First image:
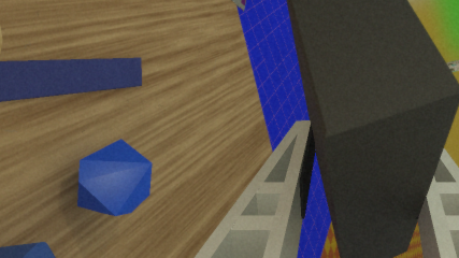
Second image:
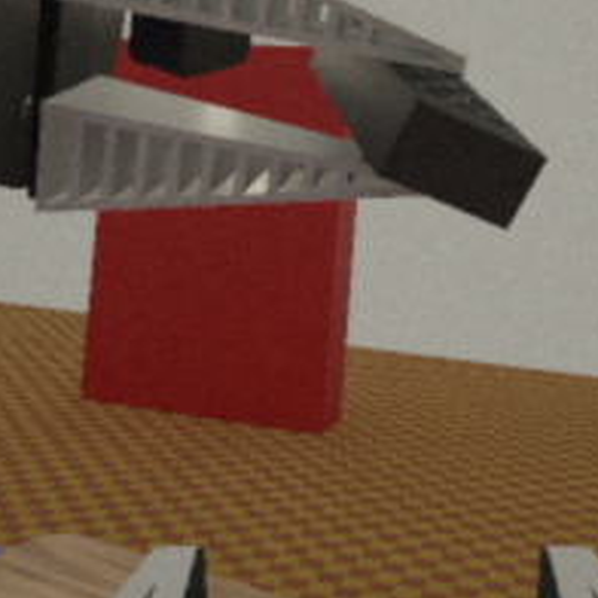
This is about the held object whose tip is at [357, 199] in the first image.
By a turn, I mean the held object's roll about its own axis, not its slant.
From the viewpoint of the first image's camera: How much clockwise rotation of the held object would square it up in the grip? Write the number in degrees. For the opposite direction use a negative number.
19

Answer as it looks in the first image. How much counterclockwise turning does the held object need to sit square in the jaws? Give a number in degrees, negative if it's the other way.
-19

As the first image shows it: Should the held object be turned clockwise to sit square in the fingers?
yes
